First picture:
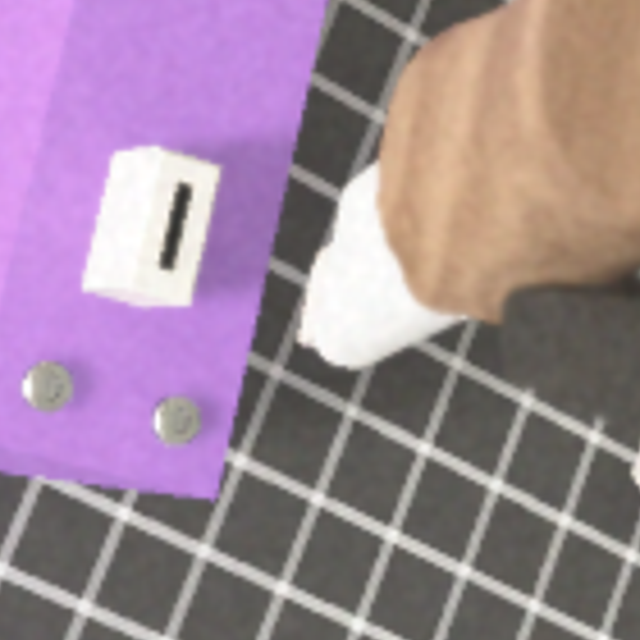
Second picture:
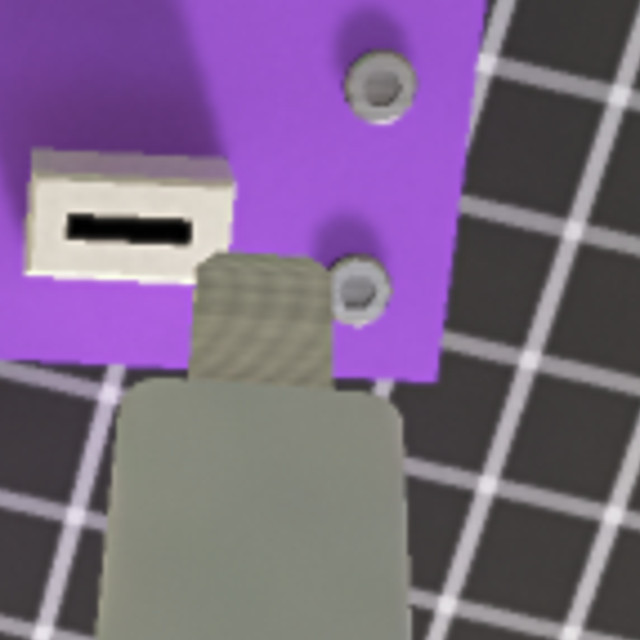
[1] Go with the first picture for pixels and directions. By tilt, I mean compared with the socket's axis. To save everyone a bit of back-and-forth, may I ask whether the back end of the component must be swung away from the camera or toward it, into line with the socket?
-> Away

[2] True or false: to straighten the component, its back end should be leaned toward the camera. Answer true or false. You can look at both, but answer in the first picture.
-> false

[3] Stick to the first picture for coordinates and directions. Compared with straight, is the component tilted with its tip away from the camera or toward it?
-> It's tilted with its tip away from the camera.

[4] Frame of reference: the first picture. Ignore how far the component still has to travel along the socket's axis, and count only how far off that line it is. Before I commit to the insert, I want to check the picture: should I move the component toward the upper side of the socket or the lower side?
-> Move it toward the upper side in the picture.

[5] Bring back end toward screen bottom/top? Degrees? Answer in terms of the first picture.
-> Toward screen bottom, 8°

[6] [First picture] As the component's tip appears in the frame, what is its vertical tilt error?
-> Tip tilted down
